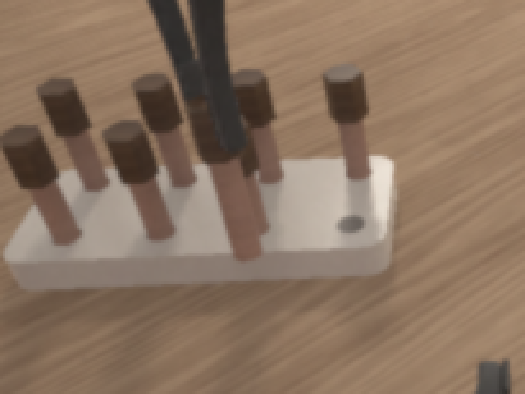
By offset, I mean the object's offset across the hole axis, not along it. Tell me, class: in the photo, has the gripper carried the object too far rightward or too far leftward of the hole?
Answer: It has carried it too far leftward.
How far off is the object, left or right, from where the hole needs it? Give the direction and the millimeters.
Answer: 32.3 mm left
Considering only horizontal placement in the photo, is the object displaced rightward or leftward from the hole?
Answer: It's displaced leftward.
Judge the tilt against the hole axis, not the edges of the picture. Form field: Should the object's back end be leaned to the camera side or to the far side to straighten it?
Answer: The back end should be leaned 8° to the camera side.
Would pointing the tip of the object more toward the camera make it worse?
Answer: Yes
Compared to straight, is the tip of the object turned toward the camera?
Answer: Yes
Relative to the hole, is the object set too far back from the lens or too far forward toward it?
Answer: Too far forward toward the lens, 12.7 mm.
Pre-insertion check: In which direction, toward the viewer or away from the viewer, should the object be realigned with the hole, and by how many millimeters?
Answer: Away from the viewer, 12.7 mm
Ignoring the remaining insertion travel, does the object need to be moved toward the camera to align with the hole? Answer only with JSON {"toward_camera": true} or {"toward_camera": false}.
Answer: {"toward_camera": false}
